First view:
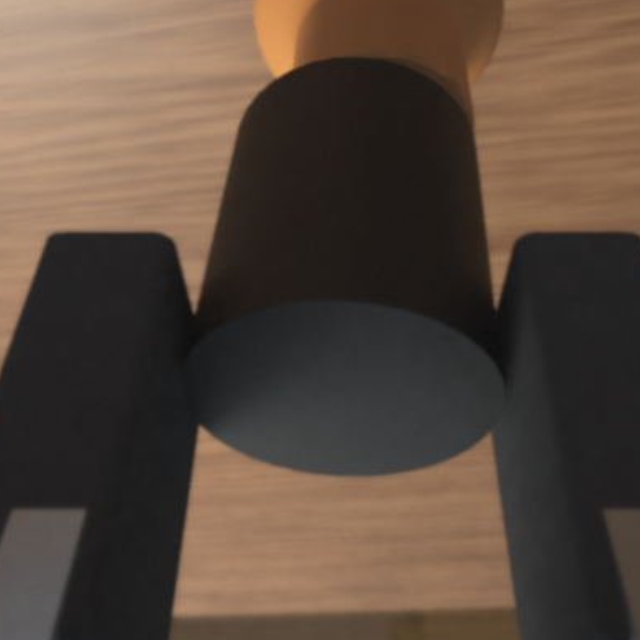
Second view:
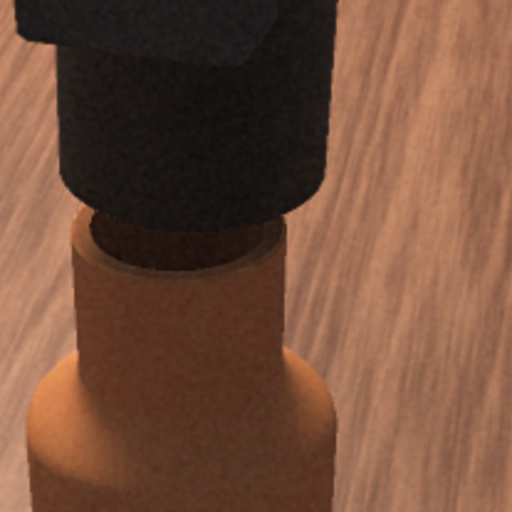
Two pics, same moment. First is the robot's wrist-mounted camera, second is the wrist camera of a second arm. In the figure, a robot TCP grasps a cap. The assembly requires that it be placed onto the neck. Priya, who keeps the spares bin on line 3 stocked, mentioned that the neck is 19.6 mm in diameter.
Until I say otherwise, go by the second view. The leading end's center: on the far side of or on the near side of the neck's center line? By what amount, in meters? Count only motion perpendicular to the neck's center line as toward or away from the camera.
0.002 m to the far side
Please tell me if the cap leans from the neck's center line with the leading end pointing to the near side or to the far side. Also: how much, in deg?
1 degree to the near side
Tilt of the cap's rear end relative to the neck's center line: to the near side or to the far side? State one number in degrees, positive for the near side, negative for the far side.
-1
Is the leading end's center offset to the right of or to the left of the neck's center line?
Right
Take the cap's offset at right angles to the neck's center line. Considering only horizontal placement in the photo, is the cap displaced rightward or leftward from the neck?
It's displaced rightward.
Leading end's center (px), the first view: (355, 160)
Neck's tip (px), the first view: (380, 135)
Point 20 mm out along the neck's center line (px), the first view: (382, 283)
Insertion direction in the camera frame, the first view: [0.02, -0.75, 0.66]
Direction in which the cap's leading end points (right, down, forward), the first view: [0.05, -0.74, 0.67]
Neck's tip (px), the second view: (178, 224)
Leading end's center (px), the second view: (192, 167)
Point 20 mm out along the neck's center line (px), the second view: (175, 12)
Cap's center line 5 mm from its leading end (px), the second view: (193, 115)
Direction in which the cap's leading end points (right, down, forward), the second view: [0.00, 0.76, 0.65]
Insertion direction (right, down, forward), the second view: [0.03, 0.75, 0.66]
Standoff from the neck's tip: 0.004 m
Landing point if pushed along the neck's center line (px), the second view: (192, 211)
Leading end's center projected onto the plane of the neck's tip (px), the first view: (355, 131)
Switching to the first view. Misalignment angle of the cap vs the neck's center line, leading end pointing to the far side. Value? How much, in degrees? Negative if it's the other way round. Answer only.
1
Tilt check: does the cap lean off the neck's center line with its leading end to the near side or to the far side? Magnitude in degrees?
1 degree to the far side
